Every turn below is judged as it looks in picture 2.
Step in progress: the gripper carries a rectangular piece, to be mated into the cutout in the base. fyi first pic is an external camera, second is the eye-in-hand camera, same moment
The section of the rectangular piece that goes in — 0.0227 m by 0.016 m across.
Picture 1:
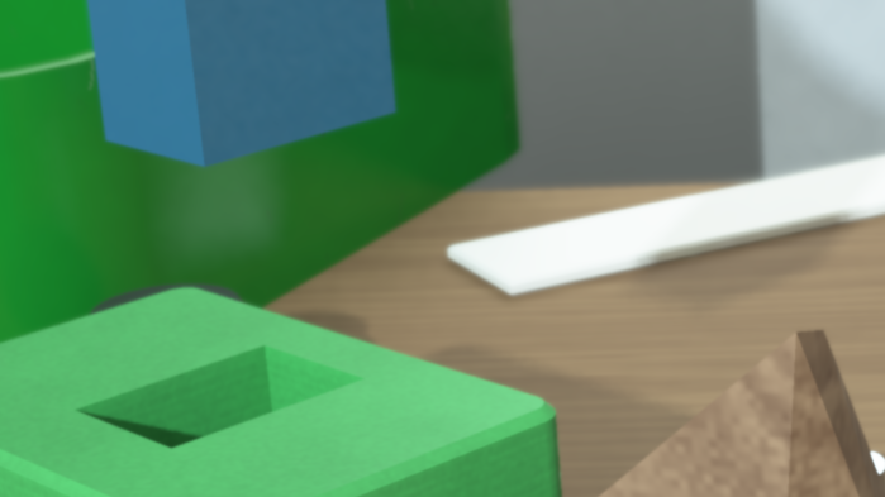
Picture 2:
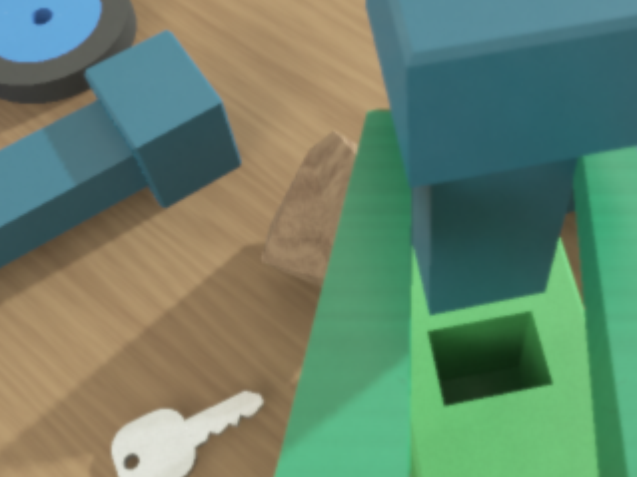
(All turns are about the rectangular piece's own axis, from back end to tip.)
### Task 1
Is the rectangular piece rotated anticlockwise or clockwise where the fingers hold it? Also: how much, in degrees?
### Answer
12.4° anticlockwise
